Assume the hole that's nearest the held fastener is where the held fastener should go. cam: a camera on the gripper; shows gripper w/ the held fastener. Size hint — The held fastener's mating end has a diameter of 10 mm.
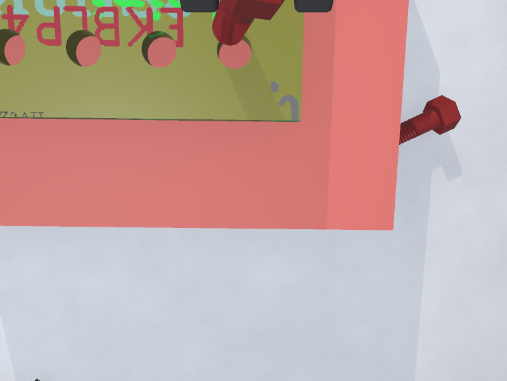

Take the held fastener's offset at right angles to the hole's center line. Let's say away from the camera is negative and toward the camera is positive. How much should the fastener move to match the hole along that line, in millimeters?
+6 mm

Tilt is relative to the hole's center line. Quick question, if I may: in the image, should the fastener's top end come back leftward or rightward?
It should come back 15.5° leftward.

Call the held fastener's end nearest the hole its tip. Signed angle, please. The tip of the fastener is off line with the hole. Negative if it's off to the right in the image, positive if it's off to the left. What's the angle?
15.5°
